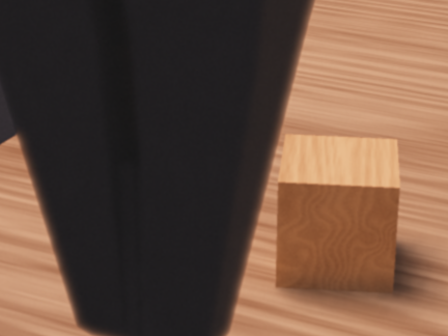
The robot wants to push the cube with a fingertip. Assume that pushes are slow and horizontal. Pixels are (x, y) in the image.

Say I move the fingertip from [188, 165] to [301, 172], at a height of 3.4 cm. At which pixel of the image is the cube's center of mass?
[337, 211]

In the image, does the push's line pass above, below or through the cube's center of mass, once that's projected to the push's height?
Through it

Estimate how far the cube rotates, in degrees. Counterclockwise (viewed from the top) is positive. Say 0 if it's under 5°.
0
